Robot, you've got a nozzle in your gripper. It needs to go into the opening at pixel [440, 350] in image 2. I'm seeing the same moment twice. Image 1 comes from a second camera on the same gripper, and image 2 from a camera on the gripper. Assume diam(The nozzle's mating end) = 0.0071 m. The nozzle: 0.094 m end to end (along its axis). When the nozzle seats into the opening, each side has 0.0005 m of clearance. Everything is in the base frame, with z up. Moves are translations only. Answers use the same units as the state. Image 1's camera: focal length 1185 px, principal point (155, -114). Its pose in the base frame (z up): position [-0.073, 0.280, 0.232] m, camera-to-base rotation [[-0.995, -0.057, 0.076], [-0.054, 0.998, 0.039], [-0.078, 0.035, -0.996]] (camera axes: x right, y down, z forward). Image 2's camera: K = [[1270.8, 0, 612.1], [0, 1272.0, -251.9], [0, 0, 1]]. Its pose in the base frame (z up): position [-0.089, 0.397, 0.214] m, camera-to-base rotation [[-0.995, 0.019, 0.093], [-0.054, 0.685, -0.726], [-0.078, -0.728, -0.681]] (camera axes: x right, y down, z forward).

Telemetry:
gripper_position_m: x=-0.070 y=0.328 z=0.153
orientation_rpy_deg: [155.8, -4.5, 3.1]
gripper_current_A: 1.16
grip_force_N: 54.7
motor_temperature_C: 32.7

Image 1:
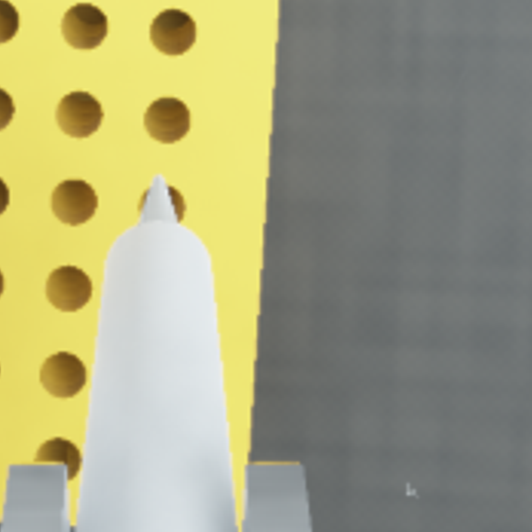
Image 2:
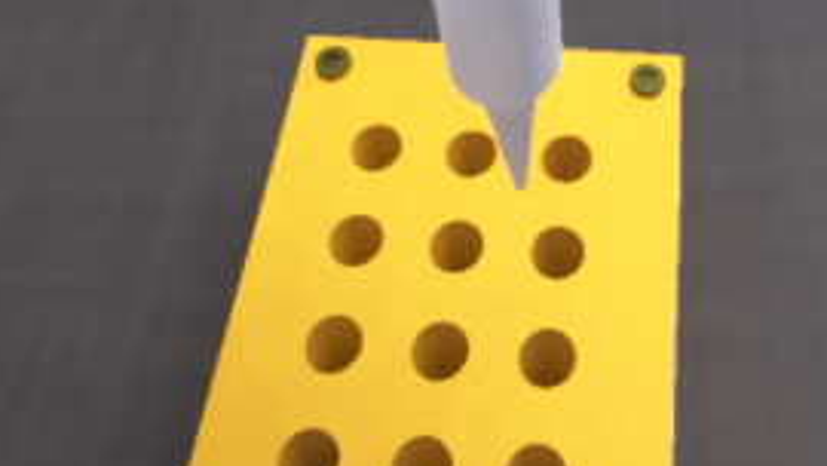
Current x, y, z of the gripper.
x=-0.070 y=0.328 z=0.153

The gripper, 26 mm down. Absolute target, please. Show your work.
Now at x=-0.070 y=0.328 z=0.153
Move by x=0.000 y=0.000 z=-0.026
x: -0.070 + 0.000 = -0.070
y: 0.328 + 0.000 = 0.328
z: 0.153 - 0.026 = 0.127
=> x=-0.070 y=0.328 z=0.127

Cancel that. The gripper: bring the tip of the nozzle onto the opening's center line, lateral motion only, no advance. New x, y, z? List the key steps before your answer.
Now at x=-0.070 y=0.328 z=0.153
Move by x=0.013 y=0.002 z=0.001
x: -0.070 + 0.013 = -0.057
y: 0.328 + 0.002 = 0.330
z: 0.153 + 0.001 = 0.154
=> x=-0.057 y=0.330 z=0.154

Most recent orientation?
[155.8, -4.5, 3.1]
